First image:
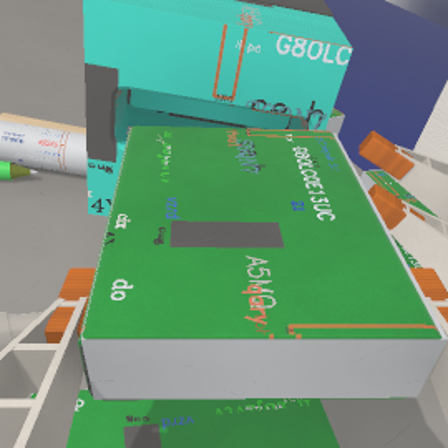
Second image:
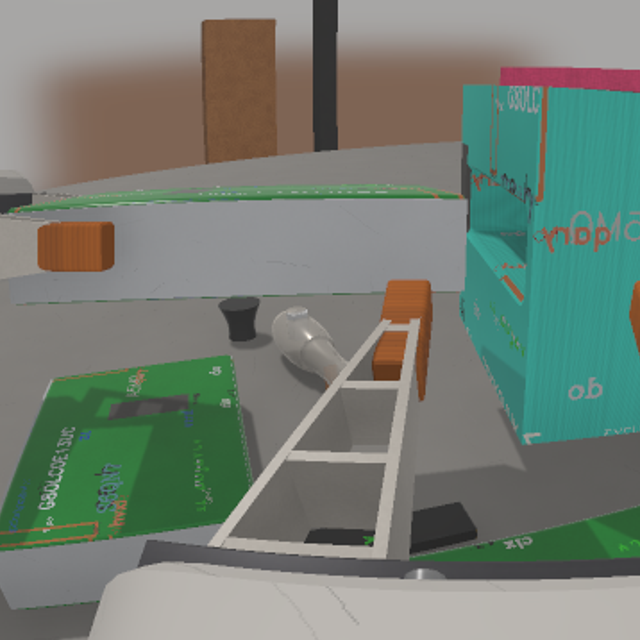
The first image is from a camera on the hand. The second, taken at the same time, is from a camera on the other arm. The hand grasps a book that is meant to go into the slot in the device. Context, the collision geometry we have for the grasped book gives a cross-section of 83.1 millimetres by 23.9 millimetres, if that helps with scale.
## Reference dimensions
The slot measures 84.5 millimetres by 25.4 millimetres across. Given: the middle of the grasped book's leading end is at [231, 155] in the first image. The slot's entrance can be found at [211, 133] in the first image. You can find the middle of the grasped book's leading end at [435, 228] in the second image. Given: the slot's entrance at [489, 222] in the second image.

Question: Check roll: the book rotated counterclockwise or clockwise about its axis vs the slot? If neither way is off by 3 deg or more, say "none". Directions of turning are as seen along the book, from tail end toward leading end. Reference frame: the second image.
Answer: counterclockwise

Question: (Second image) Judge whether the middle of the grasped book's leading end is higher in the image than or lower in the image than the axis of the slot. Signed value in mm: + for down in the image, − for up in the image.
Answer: 1

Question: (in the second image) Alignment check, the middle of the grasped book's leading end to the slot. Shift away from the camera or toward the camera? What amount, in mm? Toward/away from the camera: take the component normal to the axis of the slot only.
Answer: away, 9 mm

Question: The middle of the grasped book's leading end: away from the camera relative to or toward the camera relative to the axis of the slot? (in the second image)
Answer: toward

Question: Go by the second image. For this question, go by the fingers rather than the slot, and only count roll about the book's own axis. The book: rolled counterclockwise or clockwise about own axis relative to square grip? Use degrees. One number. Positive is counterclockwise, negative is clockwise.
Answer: -2

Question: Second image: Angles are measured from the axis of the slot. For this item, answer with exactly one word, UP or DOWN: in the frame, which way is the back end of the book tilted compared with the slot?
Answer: UP

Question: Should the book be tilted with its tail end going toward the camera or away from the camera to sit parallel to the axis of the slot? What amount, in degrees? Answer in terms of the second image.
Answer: away, 3 deg

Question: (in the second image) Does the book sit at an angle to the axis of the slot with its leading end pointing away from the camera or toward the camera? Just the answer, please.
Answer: away

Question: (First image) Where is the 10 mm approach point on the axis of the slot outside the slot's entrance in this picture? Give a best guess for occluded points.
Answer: [210, 144]

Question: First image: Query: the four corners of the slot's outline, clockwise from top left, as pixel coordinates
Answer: [115, 88], [312, 121], [295, 173], [113, 145]

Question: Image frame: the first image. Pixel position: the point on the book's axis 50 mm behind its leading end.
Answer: [240, 222]

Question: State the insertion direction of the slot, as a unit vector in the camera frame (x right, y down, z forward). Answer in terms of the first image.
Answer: [0.01, -0.69, 0.72]

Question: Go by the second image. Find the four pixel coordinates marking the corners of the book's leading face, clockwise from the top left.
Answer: [416, 185], [467, 197], [464, 292], [415, 248]

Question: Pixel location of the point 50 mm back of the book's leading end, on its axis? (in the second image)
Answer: [268, 230]

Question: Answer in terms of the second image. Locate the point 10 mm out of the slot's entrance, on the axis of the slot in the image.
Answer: [458, 223]

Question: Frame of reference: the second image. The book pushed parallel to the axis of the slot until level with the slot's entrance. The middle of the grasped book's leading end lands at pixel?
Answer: [495, 227]

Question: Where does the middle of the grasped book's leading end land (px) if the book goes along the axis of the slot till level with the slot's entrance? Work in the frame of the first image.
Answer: [230, 136]
